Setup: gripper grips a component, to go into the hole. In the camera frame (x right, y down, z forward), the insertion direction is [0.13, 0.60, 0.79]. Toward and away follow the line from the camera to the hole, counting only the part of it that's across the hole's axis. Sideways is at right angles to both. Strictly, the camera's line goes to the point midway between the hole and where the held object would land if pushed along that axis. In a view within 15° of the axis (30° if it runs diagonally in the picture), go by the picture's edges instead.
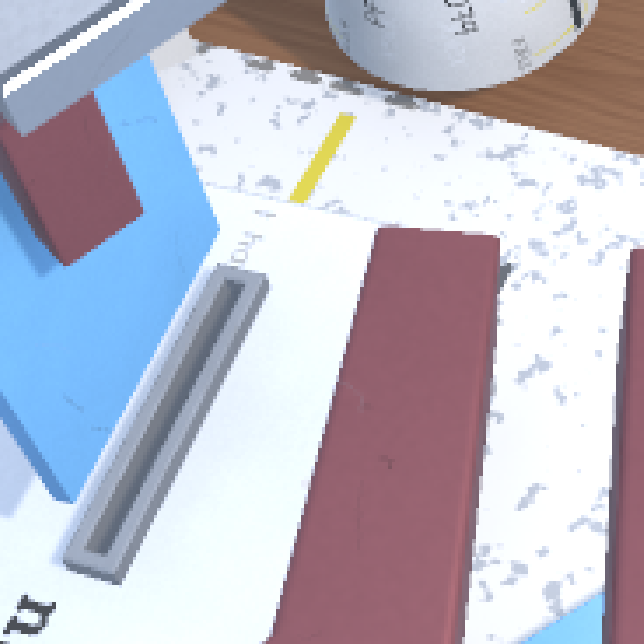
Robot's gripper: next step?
It's lined up and straight, so guide it straight in.

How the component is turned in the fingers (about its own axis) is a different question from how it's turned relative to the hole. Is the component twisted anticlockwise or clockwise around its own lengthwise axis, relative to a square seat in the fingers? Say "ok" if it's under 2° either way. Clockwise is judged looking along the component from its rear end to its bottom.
Anticlockwise
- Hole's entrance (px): (167, 408)
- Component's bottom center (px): (141, 358)
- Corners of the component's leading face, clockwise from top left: (202, 225), (221, 229), (74, 505), (54, 499)
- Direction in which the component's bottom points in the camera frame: [0.13, 0.60, 0.79]
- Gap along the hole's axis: 14 mm
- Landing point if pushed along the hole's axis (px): (167, 409)
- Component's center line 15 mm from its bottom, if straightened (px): (111, 300)
